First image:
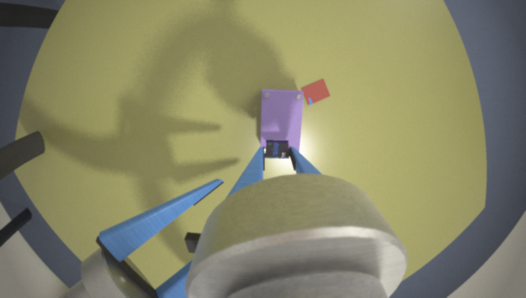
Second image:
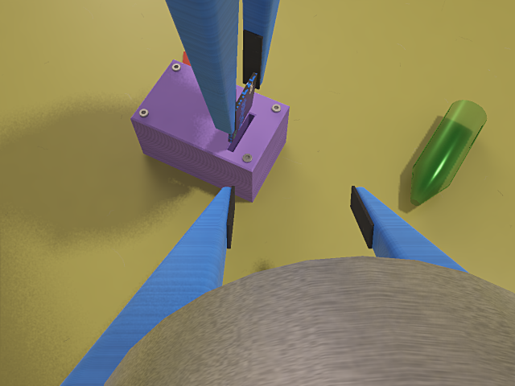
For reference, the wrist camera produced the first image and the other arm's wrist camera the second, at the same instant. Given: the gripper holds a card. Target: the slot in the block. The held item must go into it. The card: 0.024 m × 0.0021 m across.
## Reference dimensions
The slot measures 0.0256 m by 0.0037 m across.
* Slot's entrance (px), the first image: (277, 141)
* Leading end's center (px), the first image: (277, 143)
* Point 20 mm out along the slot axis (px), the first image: (278, 147)
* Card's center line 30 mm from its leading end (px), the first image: (276, 156)
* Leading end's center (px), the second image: (240, 123)
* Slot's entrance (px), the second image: (241, 131)
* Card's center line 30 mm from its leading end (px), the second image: (243, 94)
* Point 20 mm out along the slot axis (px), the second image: (240, 109)
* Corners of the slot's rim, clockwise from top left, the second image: (248, 112), (255, 115), (233, 151), (226, 149)
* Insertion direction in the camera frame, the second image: [-0.01, 0.44, 0.90]
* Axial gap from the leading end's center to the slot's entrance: 7 mm
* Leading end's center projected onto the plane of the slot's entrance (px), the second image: (240, 131)
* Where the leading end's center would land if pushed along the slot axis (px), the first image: (277, 141)

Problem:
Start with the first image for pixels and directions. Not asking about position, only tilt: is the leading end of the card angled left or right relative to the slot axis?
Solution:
Right

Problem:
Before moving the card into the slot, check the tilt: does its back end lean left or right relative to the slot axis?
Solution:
Left

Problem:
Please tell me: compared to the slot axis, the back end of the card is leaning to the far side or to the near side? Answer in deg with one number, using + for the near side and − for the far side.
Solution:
-6

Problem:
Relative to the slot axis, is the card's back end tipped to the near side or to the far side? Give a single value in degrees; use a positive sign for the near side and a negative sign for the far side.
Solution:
-6

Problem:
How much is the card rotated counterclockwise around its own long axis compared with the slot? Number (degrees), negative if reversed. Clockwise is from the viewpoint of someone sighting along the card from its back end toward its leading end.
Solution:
+1

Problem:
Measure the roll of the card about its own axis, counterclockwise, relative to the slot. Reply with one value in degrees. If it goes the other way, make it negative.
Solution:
+1
